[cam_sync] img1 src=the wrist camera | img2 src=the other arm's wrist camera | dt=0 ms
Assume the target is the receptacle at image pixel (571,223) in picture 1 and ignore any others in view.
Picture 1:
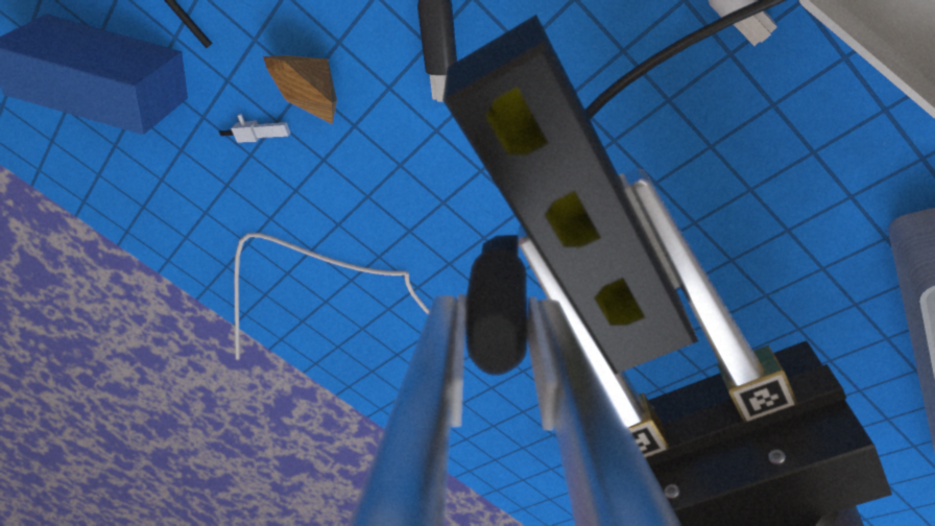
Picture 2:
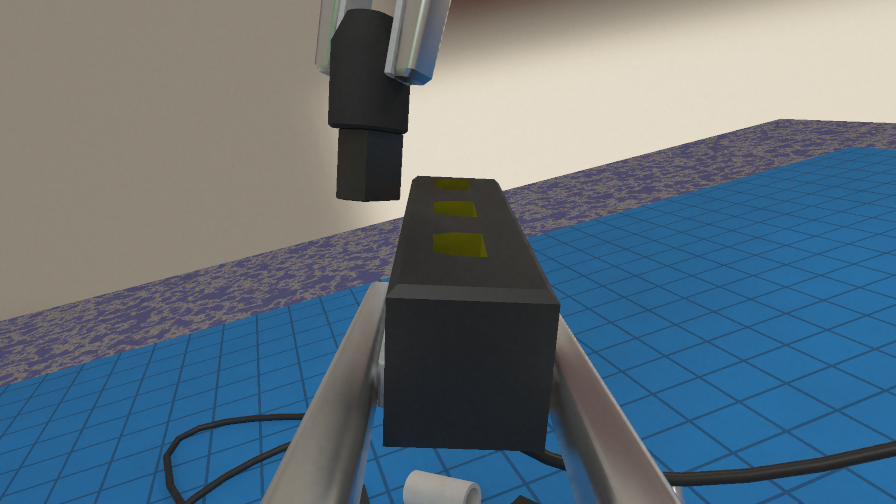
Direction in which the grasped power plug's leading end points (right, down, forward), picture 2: [-0.06, 0.99, 0.14]
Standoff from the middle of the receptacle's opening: 1 mm
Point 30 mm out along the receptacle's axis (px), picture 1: (589, 299)

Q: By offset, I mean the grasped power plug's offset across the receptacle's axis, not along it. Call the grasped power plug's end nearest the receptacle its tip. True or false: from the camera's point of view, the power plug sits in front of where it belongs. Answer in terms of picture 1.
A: False
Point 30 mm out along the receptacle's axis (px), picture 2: (462, 63)
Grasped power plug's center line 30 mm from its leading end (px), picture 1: (496, 325)

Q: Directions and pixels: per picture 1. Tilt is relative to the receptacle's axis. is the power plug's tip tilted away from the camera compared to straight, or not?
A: yes

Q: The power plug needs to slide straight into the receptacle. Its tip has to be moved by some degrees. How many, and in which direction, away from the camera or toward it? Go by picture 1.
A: 8.5 degrees, toward the camera.
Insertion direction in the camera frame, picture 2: [-0.05, 0.96, 0.29]
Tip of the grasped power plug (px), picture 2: (366, 199)
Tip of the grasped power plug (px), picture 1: (501, 261)

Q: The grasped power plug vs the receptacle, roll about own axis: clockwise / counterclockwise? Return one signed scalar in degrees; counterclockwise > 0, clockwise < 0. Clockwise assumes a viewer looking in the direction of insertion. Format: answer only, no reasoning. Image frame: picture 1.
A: -27.3

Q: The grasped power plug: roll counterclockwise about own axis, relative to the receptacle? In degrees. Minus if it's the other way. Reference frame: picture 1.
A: -27.3
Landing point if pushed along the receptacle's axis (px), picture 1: (500, 259)
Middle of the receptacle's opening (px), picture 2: (454, 208)
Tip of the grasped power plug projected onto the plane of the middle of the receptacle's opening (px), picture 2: (366, 204)

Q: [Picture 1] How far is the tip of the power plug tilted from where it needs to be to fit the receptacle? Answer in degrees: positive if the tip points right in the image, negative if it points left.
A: +2.1°

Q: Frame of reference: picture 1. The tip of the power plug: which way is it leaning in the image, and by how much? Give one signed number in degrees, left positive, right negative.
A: -2.1°
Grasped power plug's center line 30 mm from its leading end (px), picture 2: (372, 54)

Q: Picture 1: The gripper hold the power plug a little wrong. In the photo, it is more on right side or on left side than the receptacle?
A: Left side

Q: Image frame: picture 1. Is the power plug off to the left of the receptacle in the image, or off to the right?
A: It's off to the left.
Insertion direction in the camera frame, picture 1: [0.02, -0.55, 0.84]
